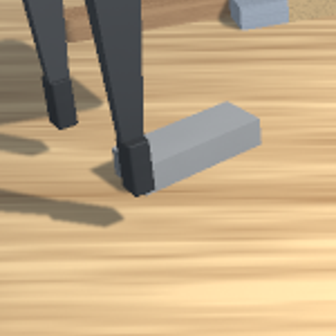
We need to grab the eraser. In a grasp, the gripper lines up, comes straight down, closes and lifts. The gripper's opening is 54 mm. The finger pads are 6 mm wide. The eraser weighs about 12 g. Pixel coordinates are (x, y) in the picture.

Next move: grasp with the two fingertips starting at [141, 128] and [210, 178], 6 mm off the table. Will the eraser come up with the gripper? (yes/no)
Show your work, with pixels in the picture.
Way in: clear.
The fingers overlap it by 6 mm from their tips.
Width at the pads: 22 mm
Once gripped, the pads press on it head-on.
Weight: about 12 g
Center of mass: [188, 145], 7 mm horizontally from the middle of where it's gripped
The pads can hold that.
Answer: yes
